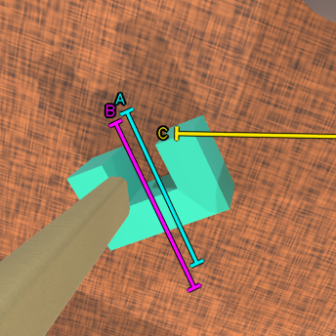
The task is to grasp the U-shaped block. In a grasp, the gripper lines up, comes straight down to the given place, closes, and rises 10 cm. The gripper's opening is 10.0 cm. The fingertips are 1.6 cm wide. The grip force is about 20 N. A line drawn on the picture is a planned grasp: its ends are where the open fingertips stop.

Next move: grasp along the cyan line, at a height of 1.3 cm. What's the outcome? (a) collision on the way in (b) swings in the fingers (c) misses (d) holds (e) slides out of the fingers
d
